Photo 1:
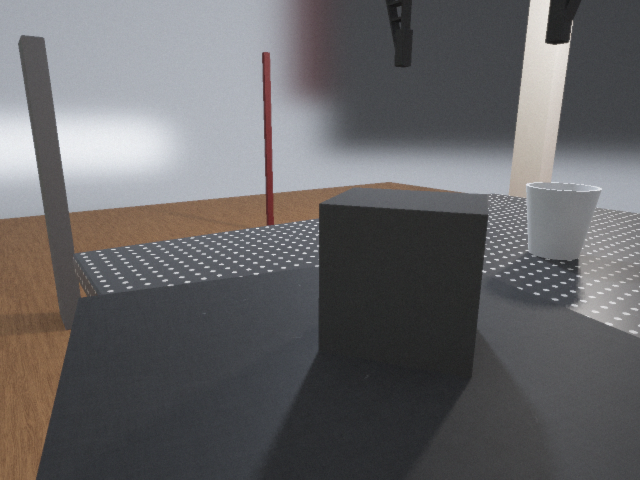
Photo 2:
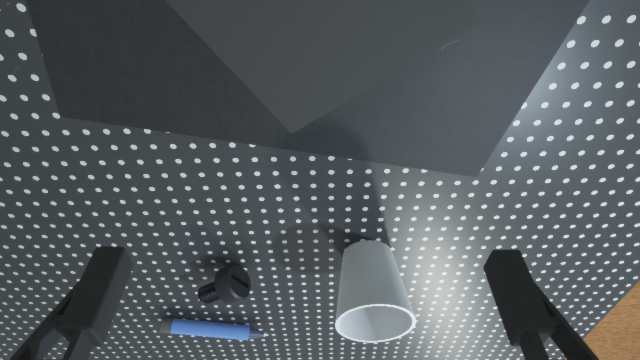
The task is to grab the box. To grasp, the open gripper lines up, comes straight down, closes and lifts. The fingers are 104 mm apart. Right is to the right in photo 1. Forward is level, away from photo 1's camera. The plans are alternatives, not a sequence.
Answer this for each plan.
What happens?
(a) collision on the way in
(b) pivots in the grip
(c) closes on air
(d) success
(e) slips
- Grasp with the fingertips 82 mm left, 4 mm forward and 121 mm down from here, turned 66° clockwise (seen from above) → e
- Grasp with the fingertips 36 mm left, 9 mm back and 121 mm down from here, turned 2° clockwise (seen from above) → a
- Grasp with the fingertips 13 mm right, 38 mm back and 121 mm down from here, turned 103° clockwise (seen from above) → a
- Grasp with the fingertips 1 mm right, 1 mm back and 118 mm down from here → e
